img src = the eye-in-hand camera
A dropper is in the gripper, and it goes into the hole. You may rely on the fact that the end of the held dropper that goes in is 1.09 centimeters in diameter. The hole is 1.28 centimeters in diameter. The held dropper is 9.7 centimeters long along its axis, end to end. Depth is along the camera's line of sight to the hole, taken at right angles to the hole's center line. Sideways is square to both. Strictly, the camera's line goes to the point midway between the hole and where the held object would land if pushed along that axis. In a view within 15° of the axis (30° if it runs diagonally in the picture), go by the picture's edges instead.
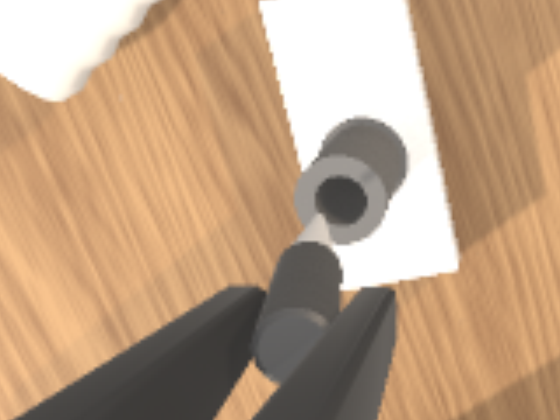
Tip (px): [319, 217]
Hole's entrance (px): [341, 201]
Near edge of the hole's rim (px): [354, 179]
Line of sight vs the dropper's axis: 11°

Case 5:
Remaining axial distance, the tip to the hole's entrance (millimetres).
Can't tell exactly when looking along the axis: probably 0 to 15 mm. A look from the side would help.
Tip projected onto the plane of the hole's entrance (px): [323, 212]

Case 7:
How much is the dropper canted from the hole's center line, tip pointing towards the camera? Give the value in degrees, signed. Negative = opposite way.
-6

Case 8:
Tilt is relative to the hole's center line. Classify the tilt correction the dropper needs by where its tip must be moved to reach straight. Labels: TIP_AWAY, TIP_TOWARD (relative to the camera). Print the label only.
TIP_TOWARD

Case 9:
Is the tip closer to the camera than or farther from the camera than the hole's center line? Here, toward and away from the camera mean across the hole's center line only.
Farther

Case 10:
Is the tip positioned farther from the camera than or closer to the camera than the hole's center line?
Farther
